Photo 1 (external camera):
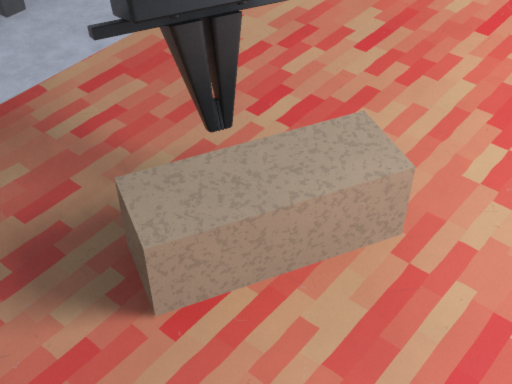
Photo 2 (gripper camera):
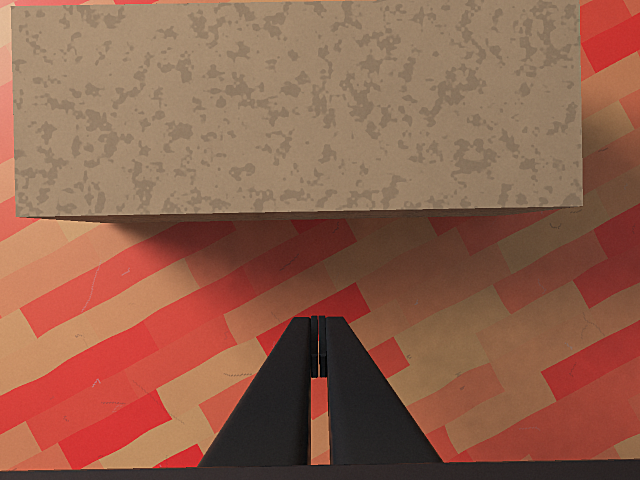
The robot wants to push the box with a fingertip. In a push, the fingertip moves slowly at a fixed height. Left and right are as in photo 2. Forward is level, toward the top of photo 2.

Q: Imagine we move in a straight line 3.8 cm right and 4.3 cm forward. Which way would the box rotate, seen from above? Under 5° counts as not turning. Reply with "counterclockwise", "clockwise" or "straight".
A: counterclockwise
